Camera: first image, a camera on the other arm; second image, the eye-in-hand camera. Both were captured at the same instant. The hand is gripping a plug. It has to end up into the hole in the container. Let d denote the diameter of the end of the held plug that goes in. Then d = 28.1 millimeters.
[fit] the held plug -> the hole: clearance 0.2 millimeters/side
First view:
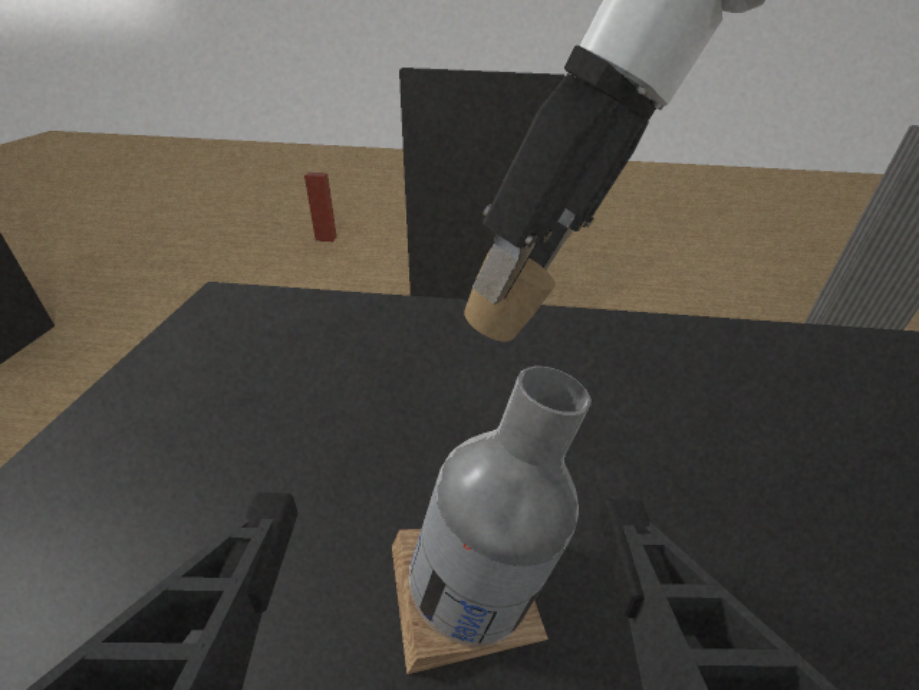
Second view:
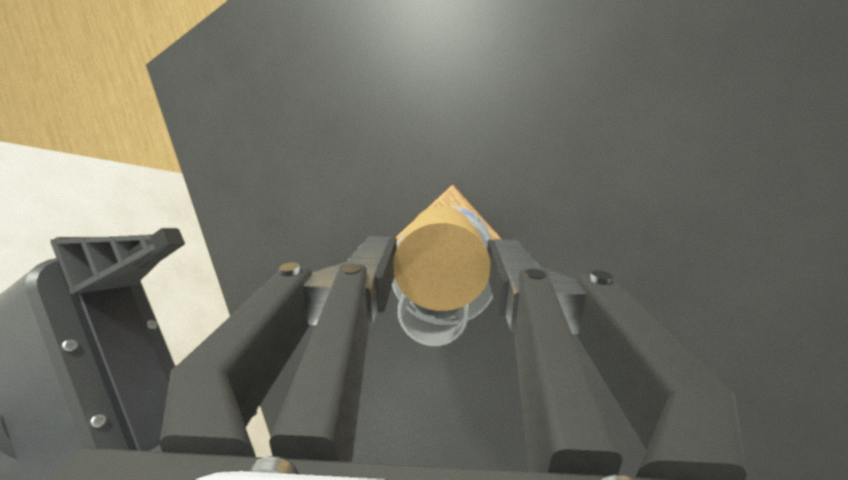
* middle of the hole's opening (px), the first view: (554, 388)
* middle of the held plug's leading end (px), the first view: (489, 323)
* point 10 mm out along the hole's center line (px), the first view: (563, 369)
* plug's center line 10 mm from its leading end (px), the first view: (500, 304)
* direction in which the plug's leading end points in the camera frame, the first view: [-0.43, 0.74, 0.52]
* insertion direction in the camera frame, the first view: [-0.24, 0.81, 0.54]
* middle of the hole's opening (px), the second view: (432, 313)
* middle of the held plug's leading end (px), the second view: (441, 236)
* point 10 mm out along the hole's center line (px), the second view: (429, 323)
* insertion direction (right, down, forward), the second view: [0.13, -0.19, 0.97]
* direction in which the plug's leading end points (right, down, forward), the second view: [0.05, -0.36, 0.93]
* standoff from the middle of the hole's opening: 11.3 mm
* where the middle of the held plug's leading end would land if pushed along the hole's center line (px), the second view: (443, 231)
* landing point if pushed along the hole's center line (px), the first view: (482, 344)
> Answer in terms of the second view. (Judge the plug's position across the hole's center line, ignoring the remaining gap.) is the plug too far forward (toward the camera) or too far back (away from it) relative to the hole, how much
too far forward, 36.7 mm
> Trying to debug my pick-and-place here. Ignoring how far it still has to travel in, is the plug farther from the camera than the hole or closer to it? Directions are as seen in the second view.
Closer
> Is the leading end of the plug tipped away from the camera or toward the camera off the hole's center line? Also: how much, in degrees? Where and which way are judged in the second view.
toward, 9°
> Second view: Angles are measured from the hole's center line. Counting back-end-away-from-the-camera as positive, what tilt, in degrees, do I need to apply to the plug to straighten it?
-9 degrees
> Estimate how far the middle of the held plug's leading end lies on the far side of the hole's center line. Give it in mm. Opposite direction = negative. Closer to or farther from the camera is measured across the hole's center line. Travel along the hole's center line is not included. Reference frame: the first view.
+12.9
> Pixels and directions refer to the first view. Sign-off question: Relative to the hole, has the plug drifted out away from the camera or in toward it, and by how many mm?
Out away from the camera, 12.9 mm
